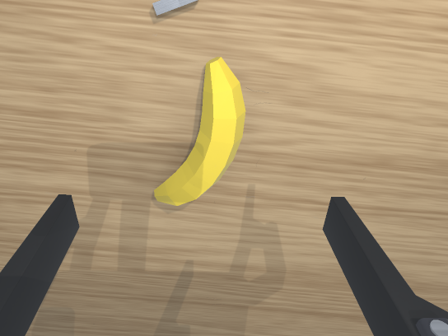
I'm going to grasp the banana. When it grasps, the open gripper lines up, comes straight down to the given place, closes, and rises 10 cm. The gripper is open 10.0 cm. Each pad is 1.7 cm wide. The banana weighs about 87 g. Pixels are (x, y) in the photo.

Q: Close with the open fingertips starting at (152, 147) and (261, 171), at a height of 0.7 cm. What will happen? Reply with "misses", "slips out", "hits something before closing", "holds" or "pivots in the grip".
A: holds
